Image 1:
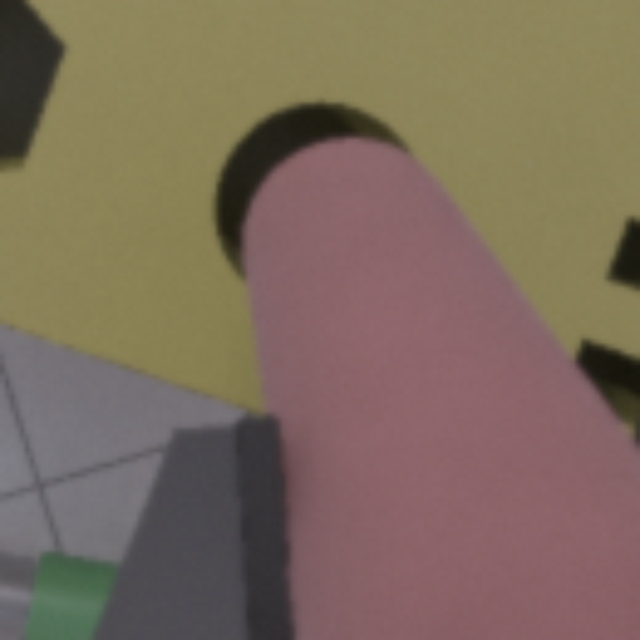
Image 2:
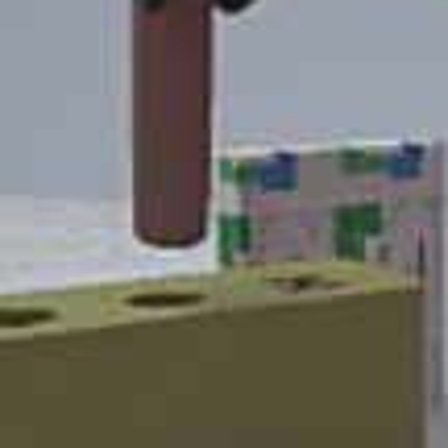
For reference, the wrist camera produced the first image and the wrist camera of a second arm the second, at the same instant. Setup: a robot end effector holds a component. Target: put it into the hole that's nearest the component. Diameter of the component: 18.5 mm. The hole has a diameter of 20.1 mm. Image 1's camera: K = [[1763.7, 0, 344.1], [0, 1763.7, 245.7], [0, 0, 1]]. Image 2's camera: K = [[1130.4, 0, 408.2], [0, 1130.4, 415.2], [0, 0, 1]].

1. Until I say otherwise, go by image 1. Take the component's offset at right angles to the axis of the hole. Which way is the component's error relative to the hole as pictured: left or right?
Right
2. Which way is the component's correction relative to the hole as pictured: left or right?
Left
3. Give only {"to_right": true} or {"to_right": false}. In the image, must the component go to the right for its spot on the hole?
{"to_right": false}
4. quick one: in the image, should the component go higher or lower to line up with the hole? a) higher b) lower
a
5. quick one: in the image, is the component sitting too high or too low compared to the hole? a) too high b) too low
b
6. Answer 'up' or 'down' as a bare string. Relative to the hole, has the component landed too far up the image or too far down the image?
down
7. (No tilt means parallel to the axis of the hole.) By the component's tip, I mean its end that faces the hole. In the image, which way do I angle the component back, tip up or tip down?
Tip down
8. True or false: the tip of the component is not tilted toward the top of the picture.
False
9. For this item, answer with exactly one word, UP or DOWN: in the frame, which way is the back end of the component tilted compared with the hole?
DOWN
